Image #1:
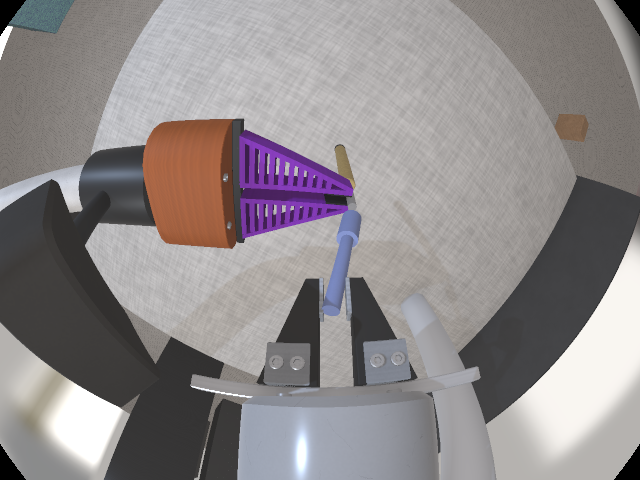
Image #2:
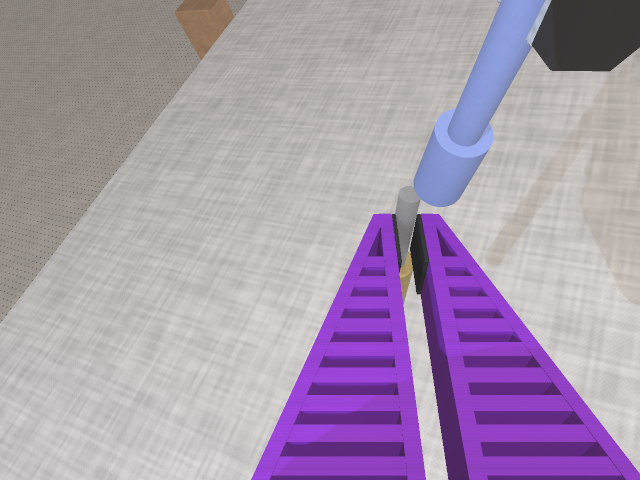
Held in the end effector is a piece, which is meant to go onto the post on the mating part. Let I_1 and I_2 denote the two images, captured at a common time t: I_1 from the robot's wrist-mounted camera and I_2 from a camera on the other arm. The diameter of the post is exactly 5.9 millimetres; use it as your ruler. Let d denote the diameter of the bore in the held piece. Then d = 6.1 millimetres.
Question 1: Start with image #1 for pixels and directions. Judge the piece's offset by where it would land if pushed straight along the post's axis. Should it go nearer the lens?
Yes

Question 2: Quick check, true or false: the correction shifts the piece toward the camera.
True
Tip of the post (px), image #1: (352, 207)
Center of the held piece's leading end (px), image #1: (351, 218)
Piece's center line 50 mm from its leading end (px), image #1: (339, 272)
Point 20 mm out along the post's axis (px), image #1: (355, 224)
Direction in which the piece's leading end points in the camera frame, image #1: [0.22, -0.61, 0.76]
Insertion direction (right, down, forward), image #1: [0.01, -0.63, 0.78]
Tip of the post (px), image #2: (410, 194)
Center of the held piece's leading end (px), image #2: (438, 185)
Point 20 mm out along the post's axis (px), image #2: (422, 137)
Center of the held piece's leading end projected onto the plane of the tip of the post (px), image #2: (436, 191)
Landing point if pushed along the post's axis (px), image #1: (351, 216)

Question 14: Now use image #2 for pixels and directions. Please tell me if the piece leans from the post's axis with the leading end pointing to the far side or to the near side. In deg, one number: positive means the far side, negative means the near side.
11

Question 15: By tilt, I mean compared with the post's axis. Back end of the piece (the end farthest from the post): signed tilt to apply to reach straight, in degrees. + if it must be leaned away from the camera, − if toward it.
11°
